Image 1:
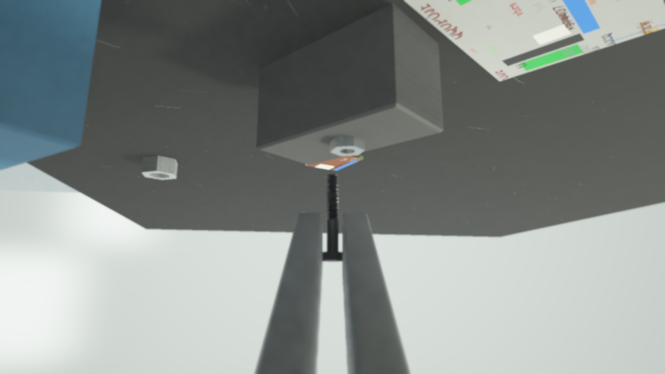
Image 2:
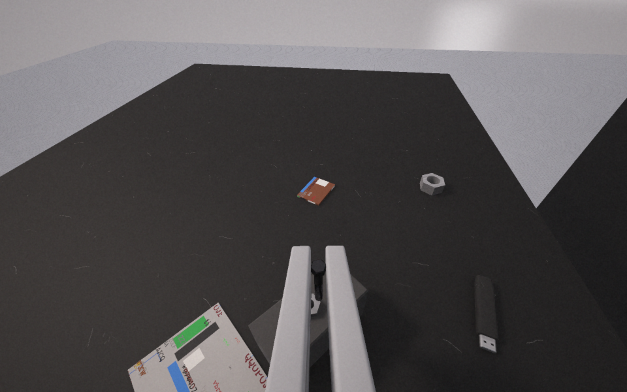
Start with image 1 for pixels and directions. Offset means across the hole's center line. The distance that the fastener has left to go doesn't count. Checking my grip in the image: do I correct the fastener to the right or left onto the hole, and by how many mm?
Right, 5.0 mm

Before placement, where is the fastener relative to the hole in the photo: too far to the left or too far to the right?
It's too far to the left.

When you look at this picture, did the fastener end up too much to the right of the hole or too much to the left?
left
